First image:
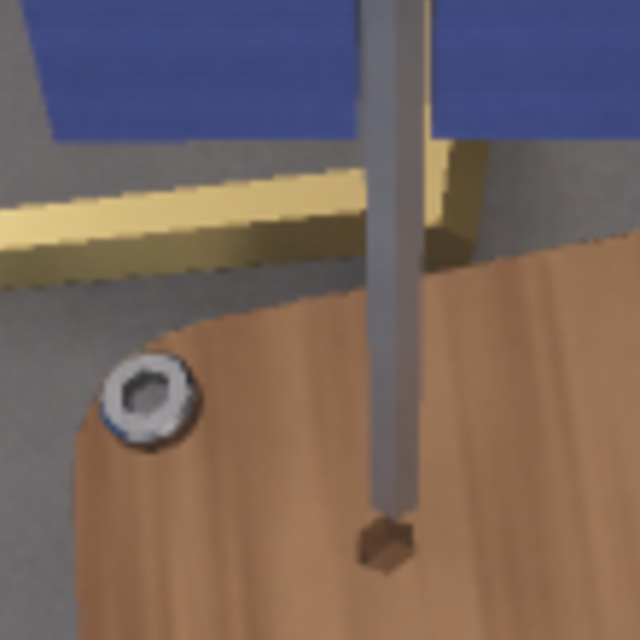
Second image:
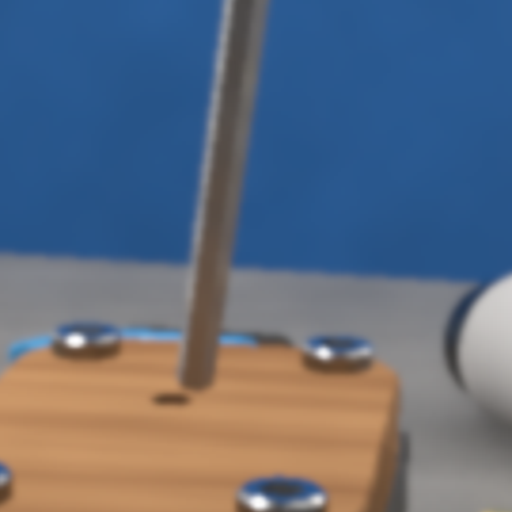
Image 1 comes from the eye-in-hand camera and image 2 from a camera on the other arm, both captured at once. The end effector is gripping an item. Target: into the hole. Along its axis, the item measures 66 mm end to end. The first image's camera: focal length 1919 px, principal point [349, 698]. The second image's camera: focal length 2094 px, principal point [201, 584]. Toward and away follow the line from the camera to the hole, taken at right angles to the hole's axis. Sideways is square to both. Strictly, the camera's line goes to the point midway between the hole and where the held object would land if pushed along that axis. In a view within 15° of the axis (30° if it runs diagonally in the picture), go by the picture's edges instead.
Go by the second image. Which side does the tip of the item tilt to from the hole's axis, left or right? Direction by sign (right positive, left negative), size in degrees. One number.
-6

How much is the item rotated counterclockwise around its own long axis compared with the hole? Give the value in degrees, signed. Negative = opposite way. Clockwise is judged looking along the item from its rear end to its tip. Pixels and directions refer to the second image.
-6

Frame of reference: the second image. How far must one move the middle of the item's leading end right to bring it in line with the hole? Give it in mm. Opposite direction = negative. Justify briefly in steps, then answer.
Tip at [194, 383], hole at [172, 399]
Gap along the axis ≈ 1.7 mm
Pushed straight in, it lands at [194, 404]
Its miss has a component of 21.3 px right
Scale that way ≈ 12.86 px/mm
Offset = 21.3 / 12.86 = 1.7 mm
Answer: -1.7

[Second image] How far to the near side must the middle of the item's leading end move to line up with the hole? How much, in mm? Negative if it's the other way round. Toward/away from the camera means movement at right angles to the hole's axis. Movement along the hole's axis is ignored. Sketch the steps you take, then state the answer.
The second image: tip at [194, 383], hole at [172, 399]
The first image: tip at [394, 498], hole at [385, 544]
Let g be the gap along the axis, d the offset away from the second image's camera, and s the offset to the right in the second image
s ≈ 1.7 mm
In the second image it looks 1.2 mm out along the axis: 0.96 g + 0.27 d = 1.2
In the first image it looks 1.6 mm across the axis (right is positive): -0.99 d + 0.16 s = 1.6
Solving: g = 1.6 mm, d = -1.3 mm
Answer: -1.3

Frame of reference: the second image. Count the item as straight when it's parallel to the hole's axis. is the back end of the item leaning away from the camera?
no

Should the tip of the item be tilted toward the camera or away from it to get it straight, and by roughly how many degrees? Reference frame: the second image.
Toward the camera, 14°
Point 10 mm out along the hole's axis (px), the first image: [345, 464]
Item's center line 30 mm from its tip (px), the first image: [395, 81]
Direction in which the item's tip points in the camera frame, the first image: [0.02, 0.49, 0.87]
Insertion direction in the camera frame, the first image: [0.23, 0.34, 0.91]
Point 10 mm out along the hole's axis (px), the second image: [173, 272]
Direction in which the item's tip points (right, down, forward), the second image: [-0.12, 0.82, 0.56]
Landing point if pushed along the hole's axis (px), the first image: [400, 511]

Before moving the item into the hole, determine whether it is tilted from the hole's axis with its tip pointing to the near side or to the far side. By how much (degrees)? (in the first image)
Near side, 4°

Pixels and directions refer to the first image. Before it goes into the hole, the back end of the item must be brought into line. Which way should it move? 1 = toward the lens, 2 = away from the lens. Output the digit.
1

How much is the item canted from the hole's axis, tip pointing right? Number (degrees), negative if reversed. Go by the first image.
-15

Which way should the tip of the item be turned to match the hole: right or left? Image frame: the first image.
Right
